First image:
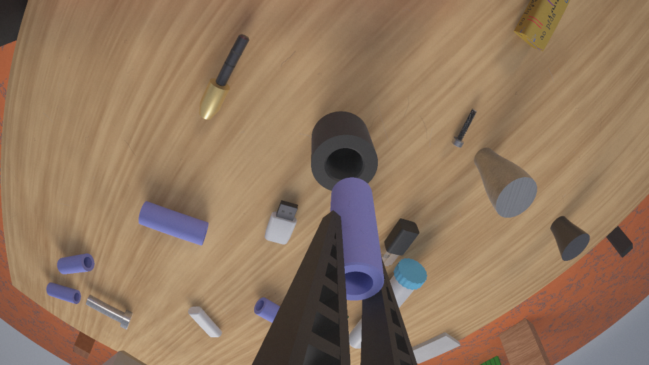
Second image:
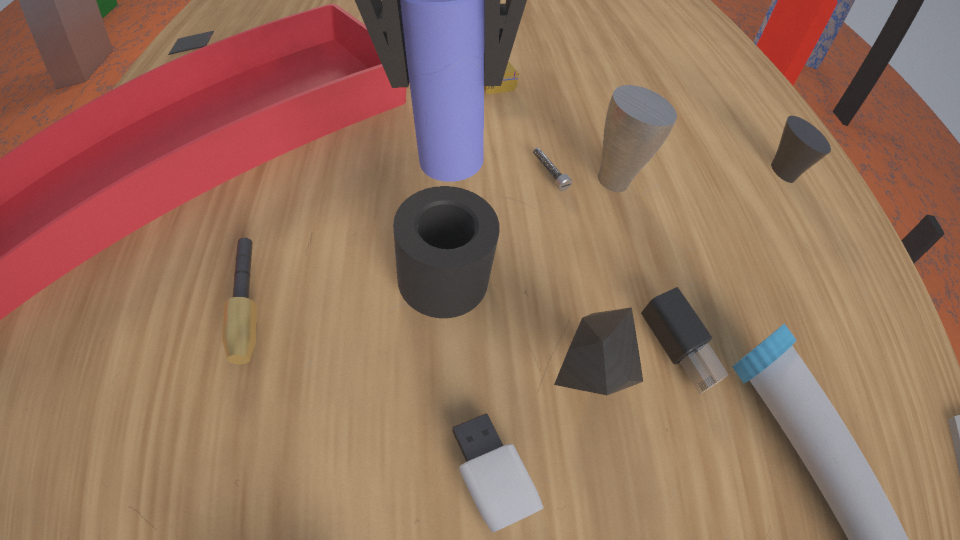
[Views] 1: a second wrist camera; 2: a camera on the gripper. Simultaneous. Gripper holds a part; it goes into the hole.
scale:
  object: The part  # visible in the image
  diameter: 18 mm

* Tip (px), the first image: (351, 195)
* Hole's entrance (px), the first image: (344, 165)
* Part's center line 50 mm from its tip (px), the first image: (355, 282)
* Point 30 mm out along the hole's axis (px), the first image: (350, 201)
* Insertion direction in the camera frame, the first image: [-0.03, -0.56, 0.83]
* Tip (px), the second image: (451, 159)
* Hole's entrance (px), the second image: (446, 223)
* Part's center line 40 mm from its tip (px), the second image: (444, 30)
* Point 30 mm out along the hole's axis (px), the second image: (452, 153)
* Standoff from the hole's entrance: 27 mm
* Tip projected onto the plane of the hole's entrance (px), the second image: (446, 221)
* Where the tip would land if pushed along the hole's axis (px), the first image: (346, 163)
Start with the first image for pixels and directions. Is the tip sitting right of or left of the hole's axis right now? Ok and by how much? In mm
Right, 1 mm
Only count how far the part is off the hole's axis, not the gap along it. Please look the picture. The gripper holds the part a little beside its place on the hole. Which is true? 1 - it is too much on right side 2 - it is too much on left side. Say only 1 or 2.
1
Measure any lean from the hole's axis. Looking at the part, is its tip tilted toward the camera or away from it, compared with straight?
away
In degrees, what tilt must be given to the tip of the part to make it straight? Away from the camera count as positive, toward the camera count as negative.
-5°
